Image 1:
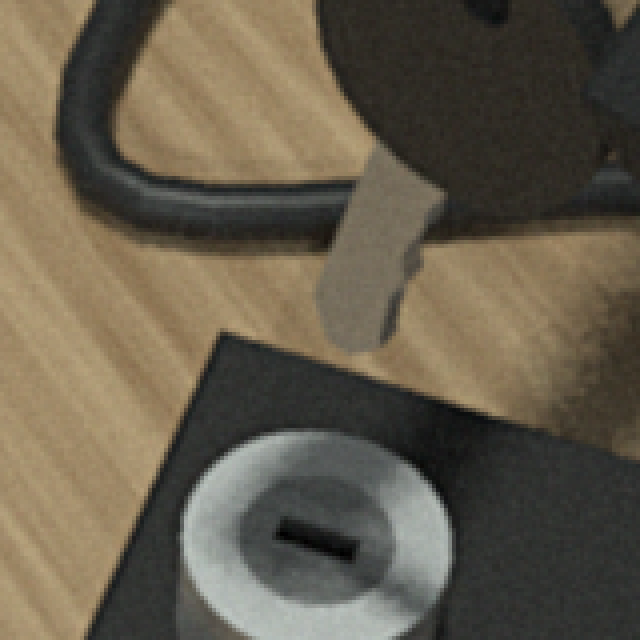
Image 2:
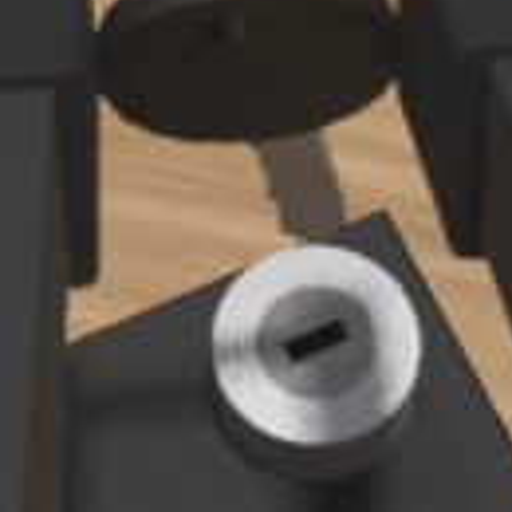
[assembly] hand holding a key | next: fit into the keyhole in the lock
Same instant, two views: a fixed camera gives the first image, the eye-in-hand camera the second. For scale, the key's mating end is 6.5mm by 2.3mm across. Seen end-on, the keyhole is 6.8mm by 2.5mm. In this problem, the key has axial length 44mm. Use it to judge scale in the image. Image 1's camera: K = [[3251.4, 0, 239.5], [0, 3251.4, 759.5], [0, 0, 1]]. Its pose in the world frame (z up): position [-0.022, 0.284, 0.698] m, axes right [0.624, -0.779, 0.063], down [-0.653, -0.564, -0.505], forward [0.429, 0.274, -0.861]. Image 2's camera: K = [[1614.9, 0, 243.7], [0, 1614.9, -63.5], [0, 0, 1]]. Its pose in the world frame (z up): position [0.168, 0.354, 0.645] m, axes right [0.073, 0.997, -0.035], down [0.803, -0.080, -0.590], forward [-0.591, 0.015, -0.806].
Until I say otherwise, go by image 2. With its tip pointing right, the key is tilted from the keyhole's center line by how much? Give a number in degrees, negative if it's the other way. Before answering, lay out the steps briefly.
Tip at (315, 228)
30 mm back along its center line: (255, 73)
If it were straight, that would be at (315, 51)
The difference has a component of 60.0 px left
At about 13.32 px/mm, that's 60.0 / 13.32 = 4.5 mm
Its top leans asin(4.5 / 30) = 9° that way, so its tip points right
Answer: 9
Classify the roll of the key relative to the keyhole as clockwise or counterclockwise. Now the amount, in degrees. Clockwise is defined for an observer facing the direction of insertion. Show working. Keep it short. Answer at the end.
Across its tip, its midline runs from (304, 230) to (326, 226)
Matched to the keyhole, that would run from (305, 233) to (325, 223)
So it's rolled about 19° clockwise
Answer: clockwise, 19°
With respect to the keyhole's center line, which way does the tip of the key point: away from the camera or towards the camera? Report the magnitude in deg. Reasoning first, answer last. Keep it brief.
Tip at (315, 228)
30 mm back along its center line: (255, 73)
If it were straight, that would be at (315, 51)
The difference has a component of 19.4 px towards the camera
At about 11.36 px/mm, that's 19.4 / 11.36 = 1.7 mm
Its top leans asin(1.7 / 30) = 3° that way, so its tip points away from the camera
Answer: away, 3°
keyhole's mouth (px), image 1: (317, 540)
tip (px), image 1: (346, 338)
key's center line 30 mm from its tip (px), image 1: (457, 81)
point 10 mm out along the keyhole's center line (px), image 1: (328, 466)
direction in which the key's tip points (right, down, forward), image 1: [-0.21, 0.44, 0.87]
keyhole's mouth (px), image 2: (315, 341)
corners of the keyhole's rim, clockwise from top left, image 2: (280, 343), (340, 318), (350, 338), (291, 365)
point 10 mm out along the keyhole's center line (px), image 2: (315, 301)
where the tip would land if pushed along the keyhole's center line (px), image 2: (315, 340)
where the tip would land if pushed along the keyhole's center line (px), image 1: (316, 540)
